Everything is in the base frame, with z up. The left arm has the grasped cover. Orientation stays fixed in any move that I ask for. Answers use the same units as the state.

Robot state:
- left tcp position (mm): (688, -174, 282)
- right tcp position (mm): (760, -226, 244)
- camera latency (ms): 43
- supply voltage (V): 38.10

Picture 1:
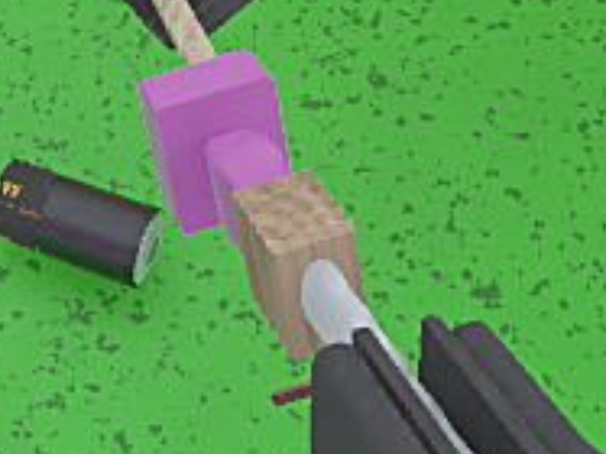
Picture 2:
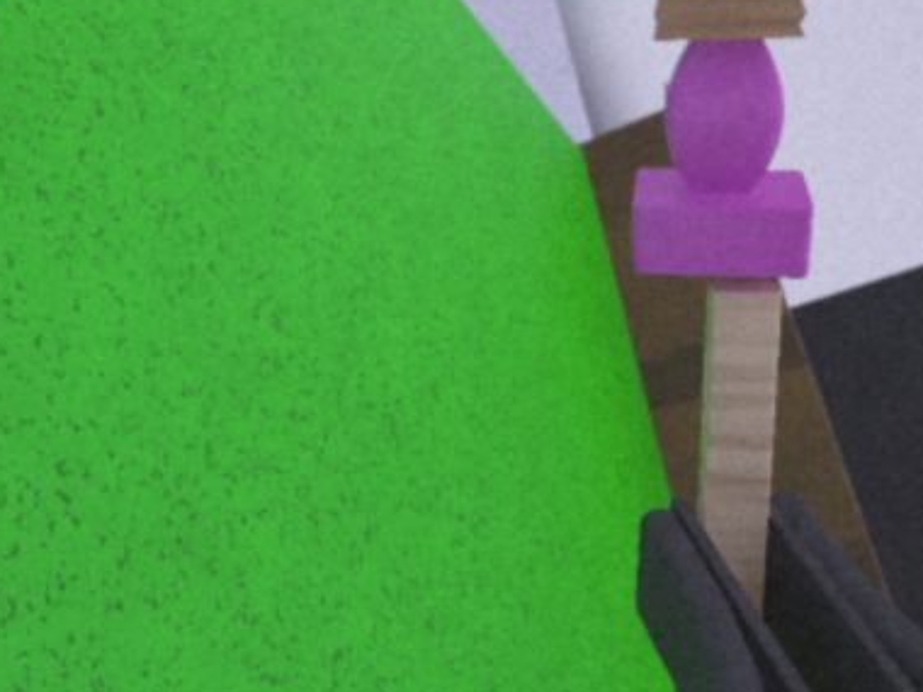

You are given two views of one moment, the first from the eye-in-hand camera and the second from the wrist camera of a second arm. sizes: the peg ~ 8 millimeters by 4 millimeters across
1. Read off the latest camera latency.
43 ms
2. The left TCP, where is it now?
(688, -174, 282)
